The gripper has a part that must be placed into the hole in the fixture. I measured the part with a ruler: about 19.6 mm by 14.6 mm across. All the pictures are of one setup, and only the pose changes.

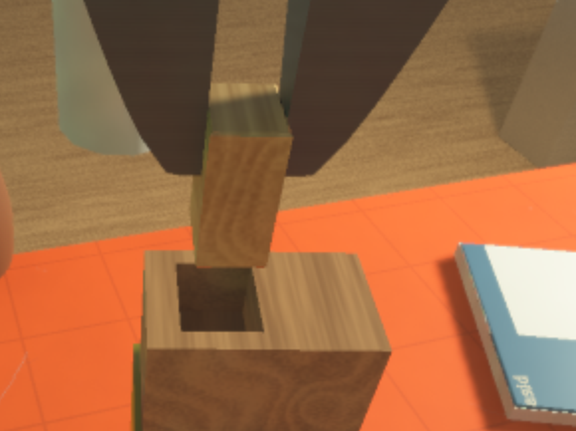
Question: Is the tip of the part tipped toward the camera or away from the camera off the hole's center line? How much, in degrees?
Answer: 0°

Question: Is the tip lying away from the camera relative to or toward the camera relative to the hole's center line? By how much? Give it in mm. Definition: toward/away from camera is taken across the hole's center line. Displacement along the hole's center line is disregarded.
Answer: 0.0 mm

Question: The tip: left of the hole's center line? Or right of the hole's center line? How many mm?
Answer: 0.0 mm

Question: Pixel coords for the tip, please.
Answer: (226, 239)

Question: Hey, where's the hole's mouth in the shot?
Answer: (217, 296)

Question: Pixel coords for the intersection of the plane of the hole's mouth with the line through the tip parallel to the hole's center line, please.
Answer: (217, 296)

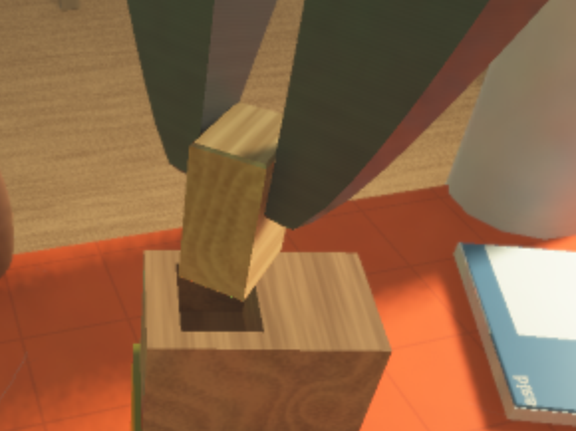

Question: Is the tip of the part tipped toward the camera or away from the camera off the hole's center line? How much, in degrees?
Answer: 1° toward

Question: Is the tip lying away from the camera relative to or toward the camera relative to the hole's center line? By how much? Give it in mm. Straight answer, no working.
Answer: 6.3 mm toward

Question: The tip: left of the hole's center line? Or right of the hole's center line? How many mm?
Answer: 1.7 mm right

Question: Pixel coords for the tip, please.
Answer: (230, 264)

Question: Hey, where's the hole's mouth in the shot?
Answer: (217, 296)

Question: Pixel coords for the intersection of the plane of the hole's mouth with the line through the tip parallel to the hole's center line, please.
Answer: (222, 315)

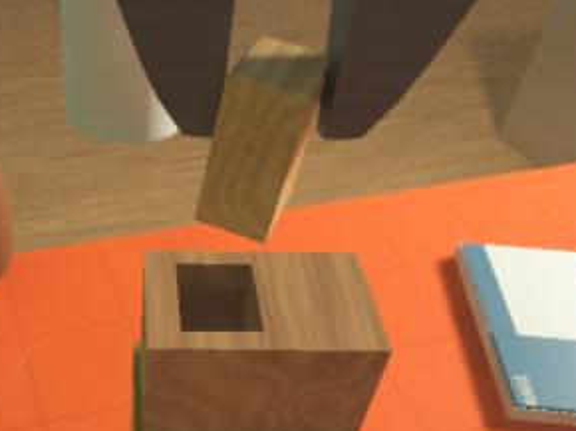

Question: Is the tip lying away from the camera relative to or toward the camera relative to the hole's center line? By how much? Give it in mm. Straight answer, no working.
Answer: 0.9 mm toward

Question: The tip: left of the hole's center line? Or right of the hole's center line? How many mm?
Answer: 2.5 mm right

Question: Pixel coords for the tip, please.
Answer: (243, 208)

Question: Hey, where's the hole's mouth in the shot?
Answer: (217, 296)

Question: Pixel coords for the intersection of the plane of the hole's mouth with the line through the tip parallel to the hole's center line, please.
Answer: (228, 300)

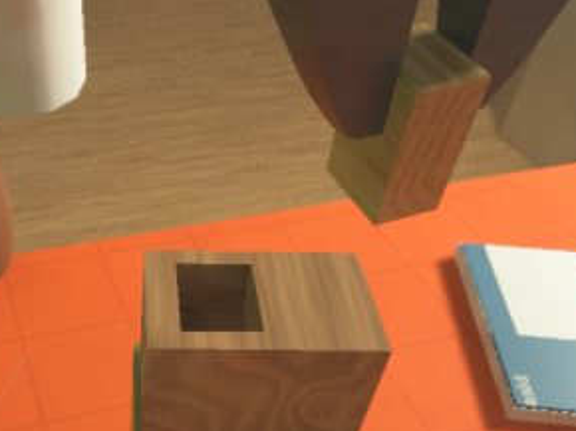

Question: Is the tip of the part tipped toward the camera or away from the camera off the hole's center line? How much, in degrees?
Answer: 6° away

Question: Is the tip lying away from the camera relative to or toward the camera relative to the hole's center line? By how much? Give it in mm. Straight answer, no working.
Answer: 14.1 mm away

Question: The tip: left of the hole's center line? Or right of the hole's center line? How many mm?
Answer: 28.9 mm right

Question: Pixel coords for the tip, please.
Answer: (379, 190)

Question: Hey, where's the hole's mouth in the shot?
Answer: (217, 296)

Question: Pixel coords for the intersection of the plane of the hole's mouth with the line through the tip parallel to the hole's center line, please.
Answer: (349, 283)

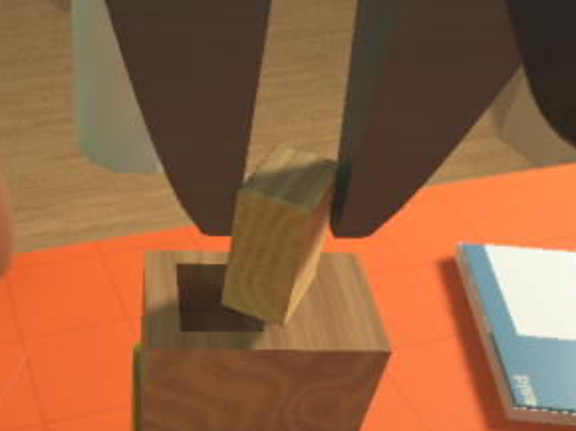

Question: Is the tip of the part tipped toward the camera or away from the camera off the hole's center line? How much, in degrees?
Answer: 0°

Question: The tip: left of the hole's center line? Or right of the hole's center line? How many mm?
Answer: 11.1 mm right

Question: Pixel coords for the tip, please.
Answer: (268, 292)

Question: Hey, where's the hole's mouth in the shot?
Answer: (217, 296)

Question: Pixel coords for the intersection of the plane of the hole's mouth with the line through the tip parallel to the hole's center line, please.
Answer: (266, 302)

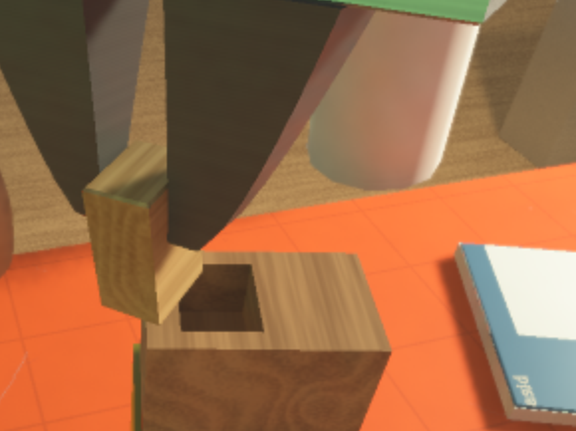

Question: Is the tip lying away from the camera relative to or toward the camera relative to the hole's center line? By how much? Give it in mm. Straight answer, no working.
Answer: 6.1 mm toward

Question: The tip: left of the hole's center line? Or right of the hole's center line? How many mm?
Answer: 14.7 mm left

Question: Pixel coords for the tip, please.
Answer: (152, 289)

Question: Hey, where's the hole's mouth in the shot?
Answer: (217, 296)

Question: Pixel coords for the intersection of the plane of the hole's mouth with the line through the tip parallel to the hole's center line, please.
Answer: (151, 307)
